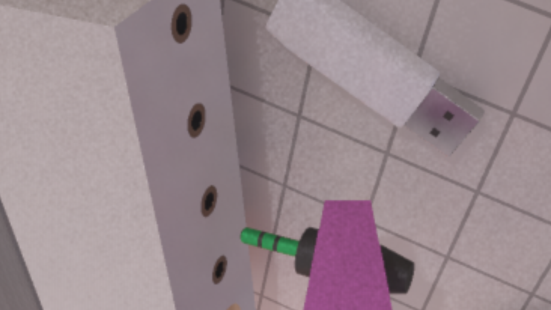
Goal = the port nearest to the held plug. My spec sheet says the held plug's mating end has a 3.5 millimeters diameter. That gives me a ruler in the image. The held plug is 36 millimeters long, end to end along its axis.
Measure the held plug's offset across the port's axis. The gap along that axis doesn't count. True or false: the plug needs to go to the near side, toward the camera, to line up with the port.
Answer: False

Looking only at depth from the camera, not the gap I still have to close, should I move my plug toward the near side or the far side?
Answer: Toward the far side.

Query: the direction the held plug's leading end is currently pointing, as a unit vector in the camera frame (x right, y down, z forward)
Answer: [-0.93, -0.24, 0.27]

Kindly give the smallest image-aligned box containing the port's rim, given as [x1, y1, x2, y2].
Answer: [204, 191, 213, 210]

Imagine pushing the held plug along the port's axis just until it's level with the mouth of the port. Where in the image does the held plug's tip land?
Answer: (198, 222)

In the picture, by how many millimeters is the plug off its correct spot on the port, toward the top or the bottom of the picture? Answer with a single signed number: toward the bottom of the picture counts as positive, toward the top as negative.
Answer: +5.0 mm

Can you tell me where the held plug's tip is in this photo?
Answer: (242, 234)

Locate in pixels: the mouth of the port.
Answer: (209, 201)

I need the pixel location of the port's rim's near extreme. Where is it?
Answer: (204, 200)

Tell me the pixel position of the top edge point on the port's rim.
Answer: (211, 192)
